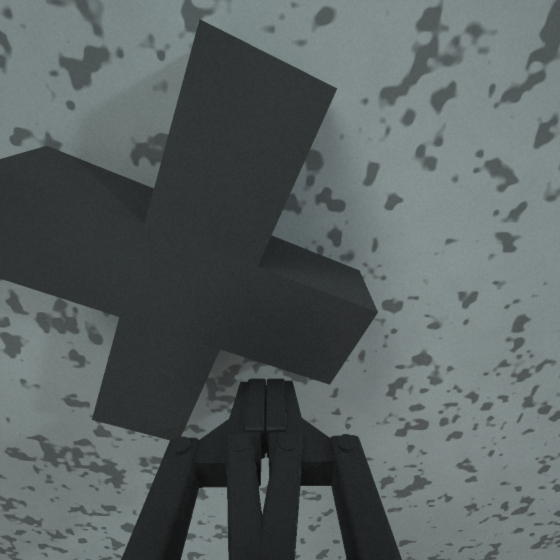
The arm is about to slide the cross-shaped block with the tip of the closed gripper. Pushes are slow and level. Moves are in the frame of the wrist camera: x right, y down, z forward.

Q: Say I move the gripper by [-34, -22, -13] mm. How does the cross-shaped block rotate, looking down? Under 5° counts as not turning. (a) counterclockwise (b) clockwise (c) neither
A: b
